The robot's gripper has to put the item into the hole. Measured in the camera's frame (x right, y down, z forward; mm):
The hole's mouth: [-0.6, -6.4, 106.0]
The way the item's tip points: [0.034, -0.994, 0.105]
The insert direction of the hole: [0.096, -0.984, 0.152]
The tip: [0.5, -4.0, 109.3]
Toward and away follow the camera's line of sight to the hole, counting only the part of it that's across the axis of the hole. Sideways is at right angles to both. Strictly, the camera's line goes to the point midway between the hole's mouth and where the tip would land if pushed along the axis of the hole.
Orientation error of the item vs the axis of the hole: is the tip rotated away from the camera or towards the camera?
Towards
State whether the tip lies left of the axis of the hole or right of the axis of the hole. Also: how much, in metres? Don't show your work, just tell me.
Right, 0.0014 m
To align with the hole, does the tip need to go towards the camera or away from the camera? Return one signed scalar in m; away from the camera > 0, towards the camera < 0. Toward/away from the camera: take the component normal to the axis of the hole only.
-0.0035
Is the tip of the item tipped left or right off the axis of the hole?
Left
